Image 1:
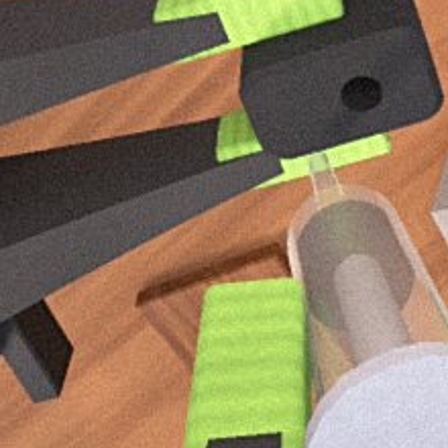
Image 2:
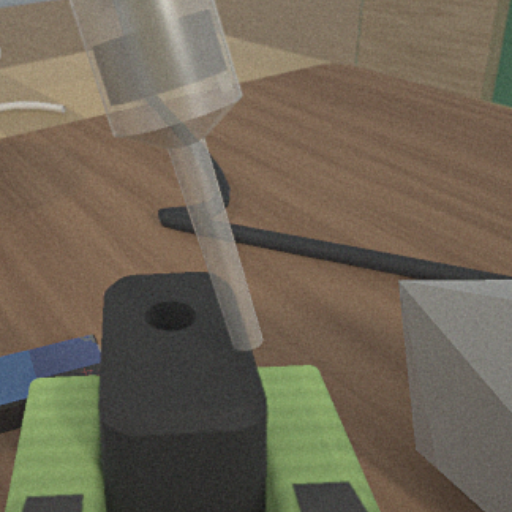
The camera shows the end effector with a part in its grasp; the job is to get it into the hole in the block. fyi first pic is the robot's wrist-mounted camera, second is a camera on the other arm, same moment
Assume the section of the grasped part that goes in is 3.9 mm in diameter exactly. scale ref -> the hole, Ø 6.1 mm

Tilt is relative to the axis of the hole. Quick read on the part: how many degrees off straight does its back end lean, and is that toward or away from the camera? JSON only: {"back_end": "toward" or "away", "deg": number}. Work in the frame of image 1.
{"back_end": "toward", "deg": 17}
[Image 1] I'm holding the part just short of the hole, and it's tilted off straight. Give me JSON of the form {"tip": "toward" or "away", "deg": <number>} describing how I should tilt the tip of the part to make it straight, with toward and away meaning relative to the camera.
{"tip": "toward", "deg": 17}
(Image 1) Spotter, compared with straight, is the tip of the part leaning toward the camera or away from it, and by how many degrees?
Away from the camera, 17°
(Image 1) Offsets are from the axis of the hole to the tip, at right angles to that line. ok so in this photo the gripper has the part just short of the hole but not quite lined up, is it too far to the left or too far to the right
too far to the left
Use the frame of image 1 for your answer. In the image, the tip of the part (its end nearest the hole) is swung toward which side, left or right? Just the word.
left
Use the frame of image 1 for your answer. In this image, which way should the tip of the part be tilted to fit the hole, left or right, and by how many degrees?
Right, 7 degrees
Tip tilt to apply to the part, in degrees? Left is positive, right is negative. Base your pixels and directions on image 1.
-7°
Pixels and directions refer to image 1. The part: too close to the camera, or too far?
Too far
